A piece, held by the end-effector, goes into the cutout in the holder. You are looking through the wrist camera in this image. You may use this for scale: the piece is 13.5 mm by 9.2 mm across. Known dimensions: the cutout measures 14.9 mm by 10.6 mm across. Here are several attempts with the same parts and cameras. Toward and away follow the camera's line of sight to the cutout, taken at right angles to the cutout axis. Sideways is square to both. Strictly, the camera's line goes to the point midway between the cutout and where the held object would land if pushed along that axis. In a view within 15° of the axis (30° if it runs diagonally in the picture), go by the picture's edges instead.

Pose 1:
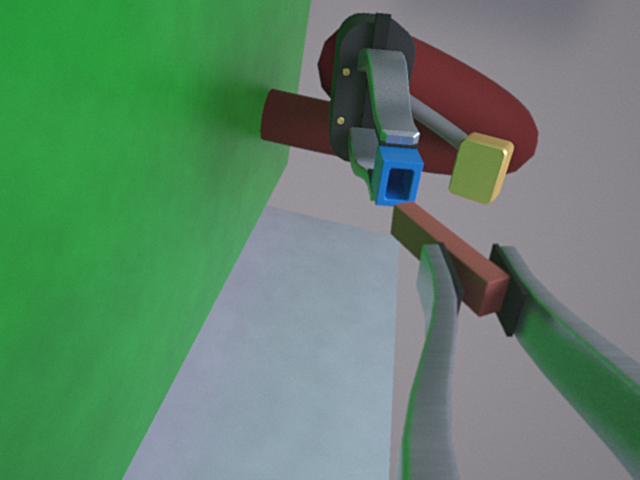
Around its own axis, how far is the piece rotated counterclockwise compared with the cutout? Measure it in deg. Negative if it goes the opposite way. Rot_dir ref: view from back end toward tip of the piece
4

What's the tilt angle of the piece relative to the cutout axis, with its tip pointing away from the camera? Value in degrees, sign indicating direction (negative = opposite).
-9

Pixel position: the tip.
(401, 217)

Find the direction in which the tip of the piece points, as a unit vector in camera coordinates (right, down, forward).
[-0.39, -0.49, 0.78]

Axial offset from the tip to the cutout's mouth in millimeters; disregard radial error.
25.6 mm

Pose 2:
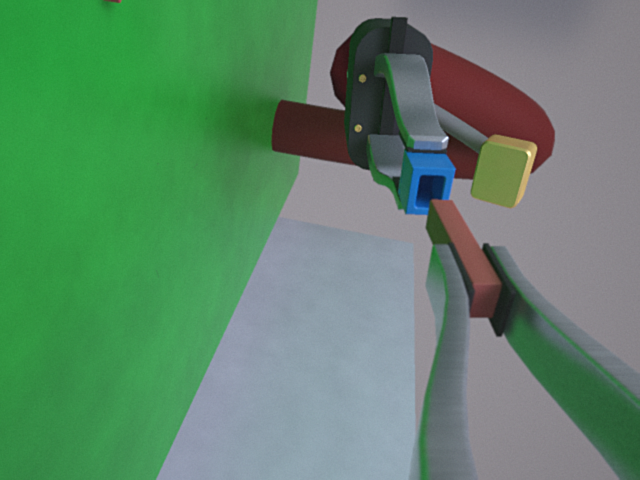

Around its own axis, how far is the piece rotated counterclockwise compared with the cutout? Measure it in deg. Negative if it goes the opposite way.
1

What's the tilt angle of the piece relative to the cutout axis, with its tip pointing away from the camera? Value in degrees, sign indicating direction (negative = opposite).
-3

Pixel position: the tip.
(438, 214)

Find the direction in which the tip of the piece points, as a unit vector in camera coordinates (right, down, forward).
[-0.03, -0.54, 0.84]

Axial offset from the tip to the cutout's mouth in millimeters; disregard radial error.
12.6 mm

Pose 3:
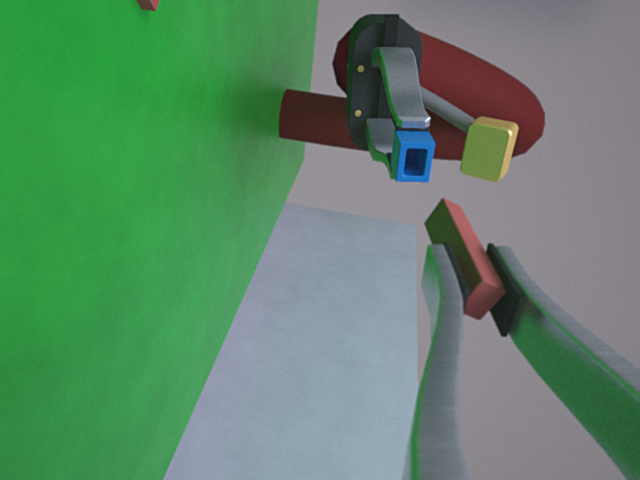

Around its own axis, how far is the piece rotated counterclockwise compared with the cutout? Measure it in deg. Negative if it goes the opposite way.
-25

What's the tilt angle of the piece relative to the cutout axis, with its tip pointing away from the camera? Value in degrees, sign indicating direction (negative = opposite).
0

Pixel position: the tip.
(442, 215)

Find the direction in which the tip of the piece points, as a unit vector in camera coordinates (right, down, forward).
[0.01, -0.53, 0.85]

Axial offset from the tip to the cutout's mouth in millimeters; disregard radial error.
60.8 mm

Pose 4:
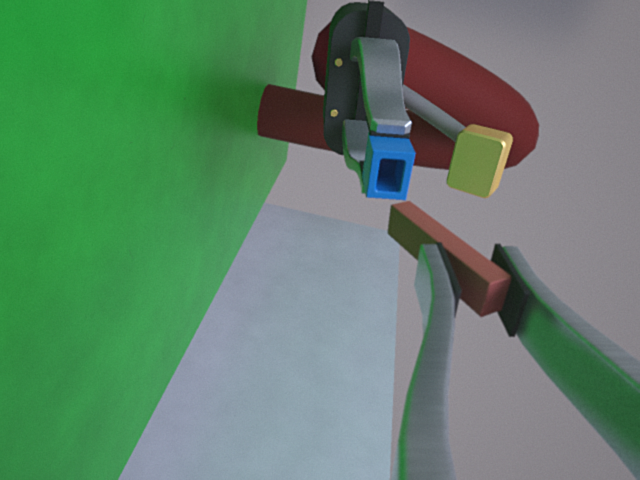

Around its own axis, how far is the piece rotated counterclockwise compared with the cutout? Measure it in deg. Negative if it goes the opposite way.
3

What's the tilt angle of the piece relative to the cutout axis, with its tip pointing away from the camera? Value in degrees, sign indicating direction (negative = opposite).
-10

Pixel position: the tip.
(398, 217)

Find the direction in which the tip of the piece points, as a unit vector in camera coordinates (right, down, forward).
[-0.43, -0.49, 0.76]

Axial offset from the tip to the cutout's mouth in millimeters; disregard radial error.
20.3 mm

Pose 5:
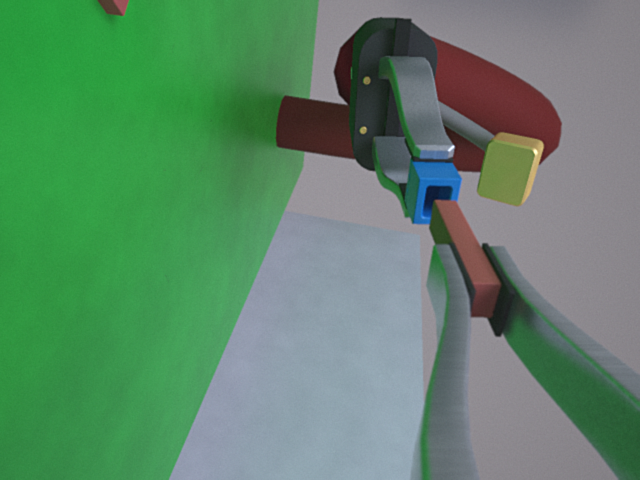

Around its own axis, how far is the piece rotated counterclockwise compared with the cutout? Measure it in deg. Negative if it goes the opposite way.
0

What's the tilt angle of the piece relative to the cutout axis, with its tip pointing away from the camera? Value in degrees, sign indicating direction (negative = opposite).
0

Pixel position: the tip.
(442, 215)

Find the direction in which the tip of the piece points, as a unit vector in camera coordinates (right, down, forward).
[0.01, -0.53, 0.85]

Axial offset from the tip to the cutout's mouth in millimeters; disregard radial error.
10.9 mm

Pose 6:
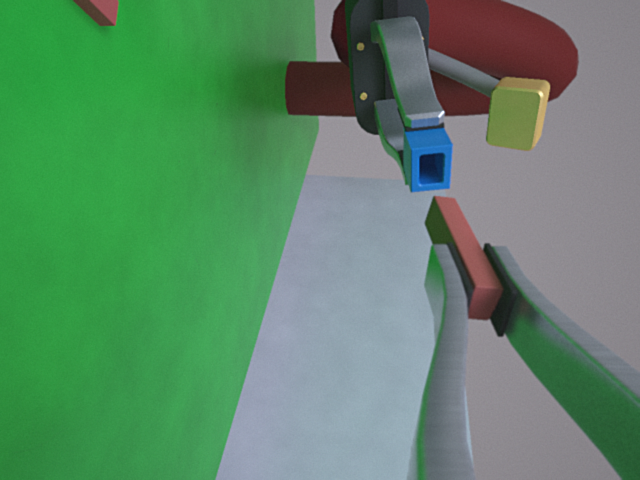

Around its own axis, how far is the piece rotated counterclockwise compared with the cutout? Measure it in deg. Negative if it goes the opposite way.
-15

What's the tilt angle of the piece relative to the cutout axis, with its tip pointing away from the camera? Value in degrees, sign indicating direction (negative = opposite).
1

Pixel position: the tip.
(439, 211)

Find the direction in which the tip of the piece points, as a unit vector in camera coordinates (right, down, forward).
[-0.03, -0.58, 0.82]

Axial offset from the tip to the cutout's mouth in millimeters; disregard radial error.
26.2 mm

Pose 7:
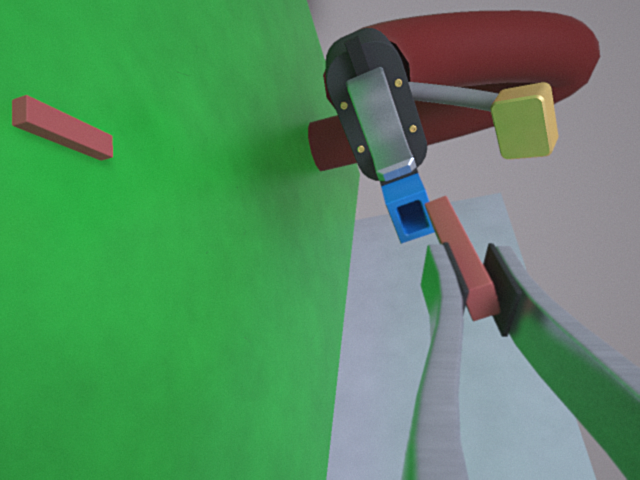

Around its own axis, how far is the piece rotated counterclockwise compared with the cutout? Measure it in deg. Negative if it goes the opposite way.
2

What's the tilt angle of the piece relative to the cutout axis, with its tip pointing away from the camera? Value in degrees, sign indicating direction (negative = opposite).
-2

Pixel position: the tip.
(439, 212)

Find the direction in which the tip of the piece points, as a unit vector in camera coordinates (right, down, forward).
[-0.02, -0.56, 0.83]

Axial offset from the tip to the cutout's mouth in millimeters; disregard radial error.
11.7 mm

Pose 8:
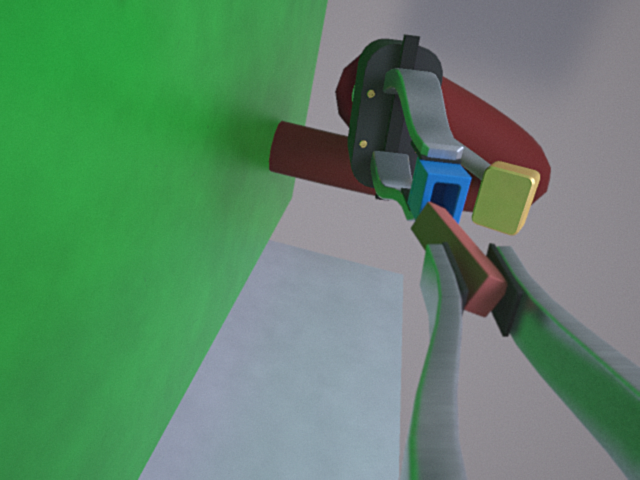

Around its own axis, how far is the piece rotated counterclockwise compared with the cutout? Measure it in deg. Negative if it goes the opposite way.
-21

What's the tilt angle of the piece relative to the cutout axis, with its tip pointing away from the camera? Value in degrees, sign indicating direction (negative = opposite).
-6

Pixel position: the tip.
(427, 219)

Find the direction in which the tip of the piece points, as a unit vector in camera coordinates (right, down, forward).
[-0.13, -0.48, 0.87]

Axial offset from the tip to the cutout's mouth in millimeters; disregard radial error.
3.8 mm
